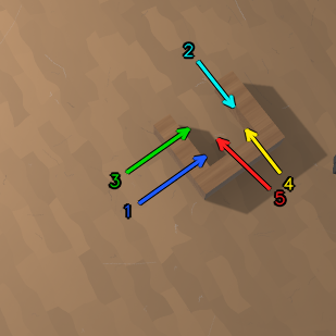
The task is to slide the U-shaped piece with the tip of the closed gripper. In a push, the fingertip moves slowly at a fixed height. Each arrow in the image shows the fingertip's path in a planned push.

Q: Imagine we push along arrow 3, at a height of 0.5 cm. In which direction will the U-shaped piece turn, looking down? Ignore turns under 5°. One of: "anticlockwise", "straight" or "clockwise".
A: clockwise
